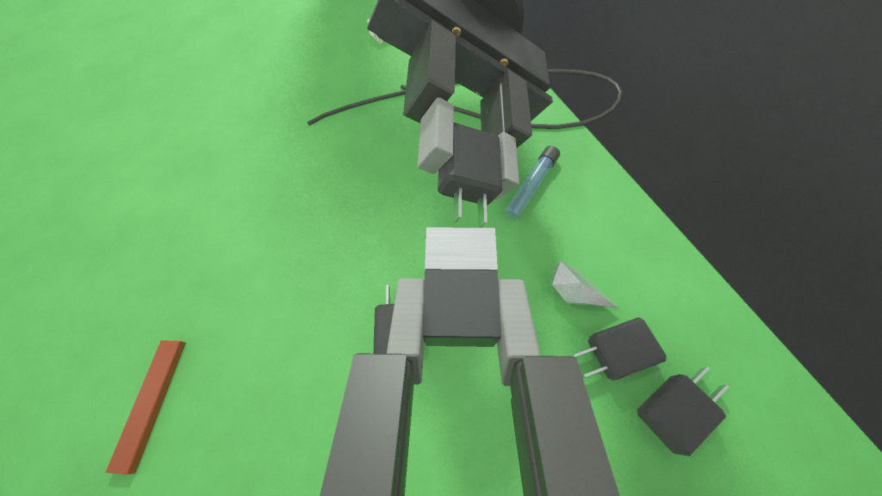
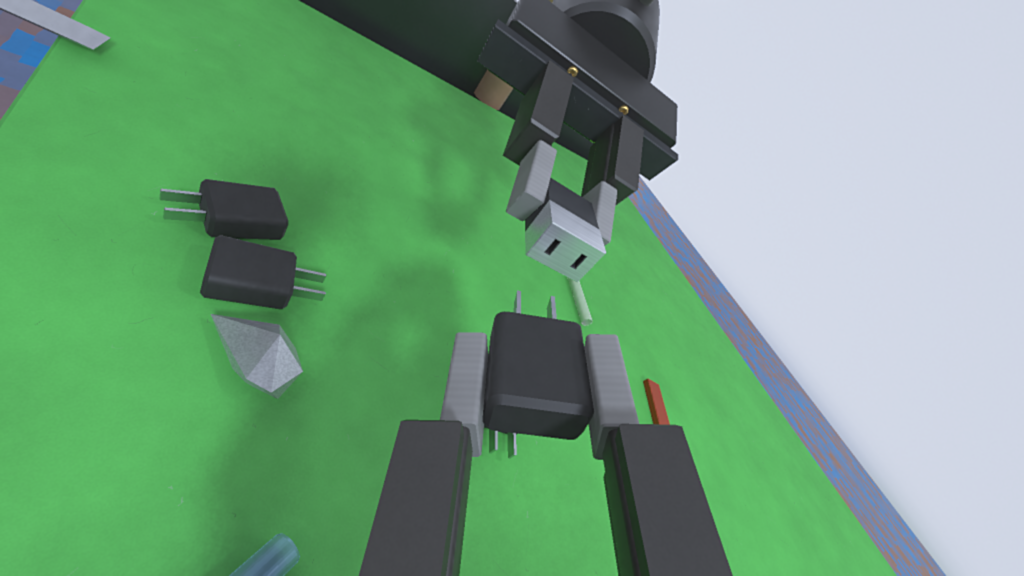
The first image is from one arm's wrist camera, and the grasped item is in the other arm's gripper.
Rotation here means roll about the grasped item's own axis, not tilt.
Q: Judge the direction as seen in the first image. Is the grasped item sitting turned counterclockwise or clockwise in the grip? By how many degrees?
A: counterclockwise, 11.2°

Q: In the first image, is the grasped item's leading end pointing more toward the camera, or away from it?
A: toward

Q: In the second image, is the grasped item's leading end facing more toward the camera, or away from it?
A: away

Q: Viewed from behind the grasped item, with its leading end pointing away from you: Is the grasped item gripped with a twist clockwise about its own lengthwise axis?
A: yes

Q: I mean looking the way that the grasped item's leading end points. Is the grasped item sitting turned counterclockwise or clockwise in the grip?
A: clockwise
